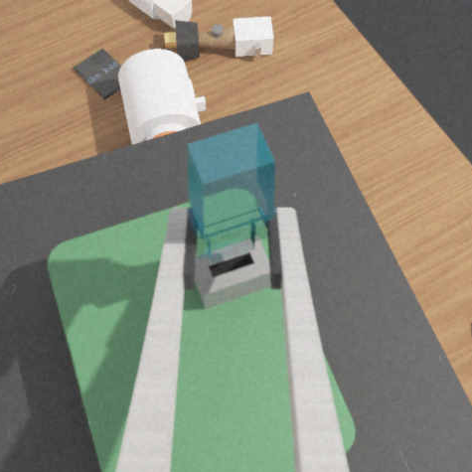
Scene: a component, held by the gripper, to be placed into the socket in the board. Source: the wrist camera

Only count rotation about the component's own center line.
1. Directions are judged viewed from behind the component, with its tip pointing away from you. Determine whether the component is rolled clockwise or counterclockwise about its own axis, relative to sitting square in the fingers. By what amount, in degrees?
Counterclockwise, 20 degrees
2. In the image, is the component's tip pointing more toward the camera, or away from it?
Away
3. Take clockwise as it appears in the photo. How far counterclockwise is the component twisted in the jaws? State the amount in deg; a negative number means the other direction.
+20
